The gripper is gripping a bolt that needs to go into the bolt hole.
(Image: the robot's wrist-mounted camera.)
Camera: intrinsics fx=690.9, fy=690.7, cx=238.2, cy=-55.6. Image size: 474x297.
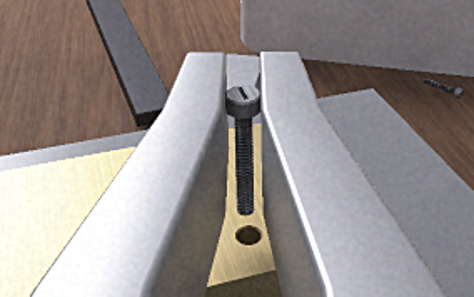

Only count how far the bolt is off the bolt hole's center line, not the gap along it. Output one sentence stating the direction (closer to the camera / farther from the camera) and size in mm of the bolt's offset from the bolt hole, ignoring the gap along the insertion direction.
The bolt is 0.7 mm farther from the camera.

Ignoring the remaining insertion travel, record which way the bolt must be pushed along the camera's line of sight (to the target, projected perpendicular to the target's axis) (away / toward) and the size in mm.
Toward, 0.7 mm
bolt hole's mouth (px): (248, 235)
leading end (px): (245, 210)
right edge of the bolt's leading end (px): (254, 210)
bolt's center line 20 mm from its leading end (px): (243, 103)
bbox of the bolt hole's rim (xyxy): [236, 226, 261, 244]
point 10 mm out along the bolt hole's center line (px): (247, 184)
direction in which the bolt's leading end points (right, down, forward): [0.02, 0.95, 0.31]

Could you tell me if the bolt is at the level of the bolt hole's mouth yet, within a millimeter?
no
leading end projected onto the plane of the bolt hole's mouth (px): (245, 232)
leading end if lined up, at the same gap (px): (248, 213)
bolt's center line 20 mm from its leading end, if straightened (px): (243, 103)
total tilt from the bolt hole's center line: 0°
